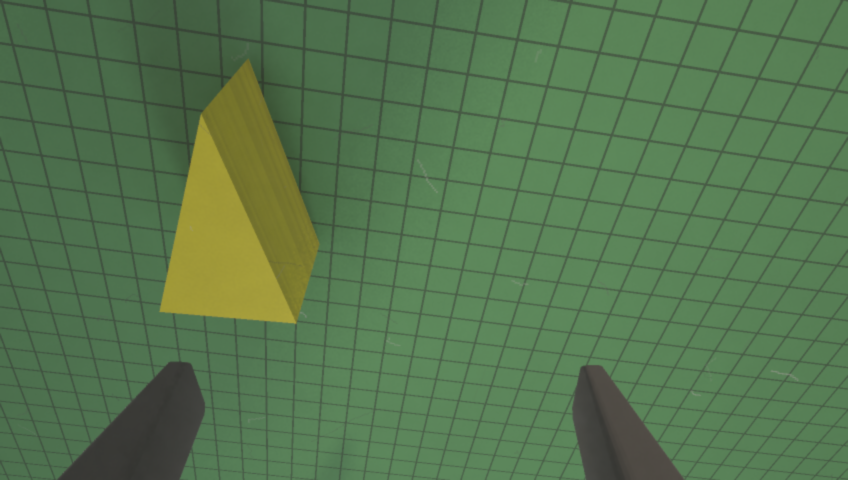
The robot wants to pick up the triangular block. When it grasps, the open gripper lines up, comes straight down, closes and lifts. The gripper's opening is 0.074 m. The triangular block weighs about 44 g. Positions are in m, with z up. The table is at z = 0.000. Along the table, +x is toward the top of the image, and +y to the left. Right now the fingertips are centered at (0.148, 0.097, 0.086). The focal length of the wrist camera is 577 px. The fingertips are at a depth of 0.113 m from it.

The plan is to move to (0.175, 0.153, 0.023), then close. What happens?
It's held firmly, and lifts cleanly.

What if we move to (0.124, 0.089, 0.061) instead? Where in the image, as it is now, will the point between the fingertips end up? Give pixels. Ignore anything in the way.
(427, 369)

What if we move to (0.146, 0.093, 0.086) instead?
(405, 394)

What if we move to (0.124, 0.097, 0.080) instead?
(392, 433)

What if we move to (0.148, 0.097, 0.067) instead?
(392, 318)

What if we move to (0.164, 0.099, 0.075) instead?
(373, 284)
